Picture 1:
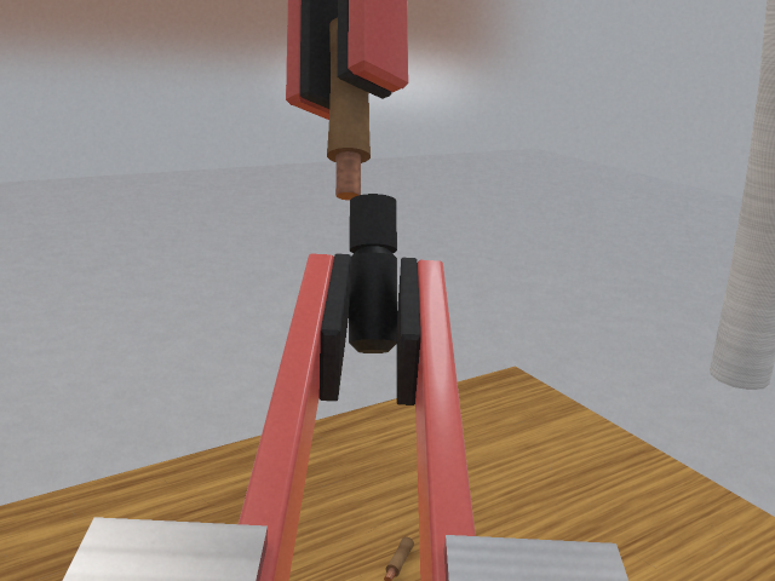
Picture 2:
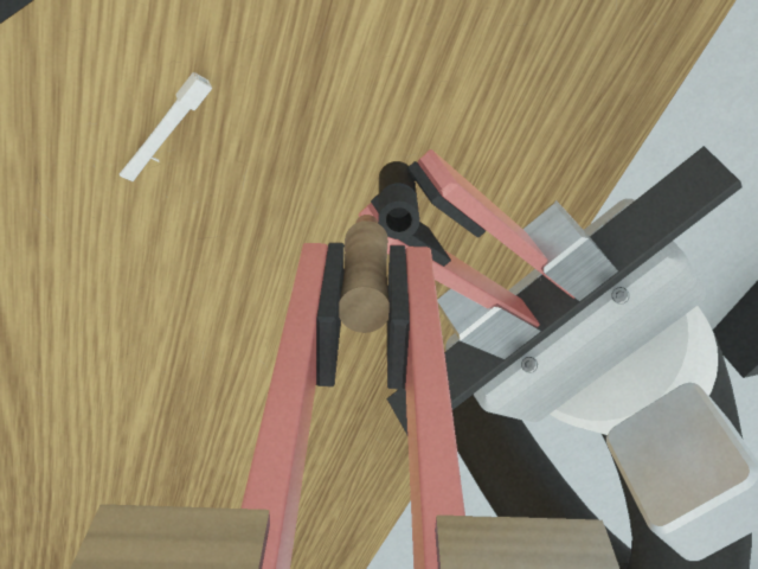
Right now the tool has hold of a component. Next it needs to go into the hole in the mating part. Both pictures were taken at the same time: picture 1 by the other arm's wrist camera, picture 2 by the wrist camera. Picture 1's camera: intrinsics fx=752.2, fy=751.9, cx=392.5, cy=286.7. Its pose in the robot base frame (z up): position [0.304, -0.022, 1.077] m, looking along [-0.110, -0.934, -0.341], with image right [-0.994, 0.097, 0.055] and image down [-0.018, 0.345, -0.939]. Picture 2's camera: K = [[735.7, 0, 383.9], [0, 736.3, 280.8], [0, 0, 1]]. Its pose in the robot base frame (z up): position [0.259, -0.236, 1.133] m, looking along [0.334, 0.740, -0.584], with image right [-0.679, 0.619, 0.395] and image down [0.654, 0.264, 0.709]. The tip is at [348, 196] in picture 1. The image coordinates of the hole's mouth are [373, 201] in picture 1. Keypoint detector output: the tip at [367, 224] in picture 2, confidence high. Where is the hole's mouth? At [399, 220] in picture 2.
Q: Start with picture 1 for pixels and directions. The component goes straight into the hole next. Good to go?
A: Not yet. Move the component 4.1 mm right and 4.0 mm closer to the camera. Then guide it straight in.
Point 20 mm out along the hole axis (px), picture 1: [373, 85]
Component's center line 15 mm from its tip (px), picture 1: [349, 111]
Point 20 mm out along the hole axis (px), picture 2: [401, 270]
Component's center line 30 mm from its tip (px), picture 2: [364, 307]
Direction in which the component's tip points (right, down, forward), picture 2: [-0.01, -0.45, 0.89]
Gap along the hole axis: 2.2 mm
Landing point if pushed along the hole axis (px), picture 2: [367, 220]
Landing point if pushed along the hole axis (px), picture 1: [348, 209]
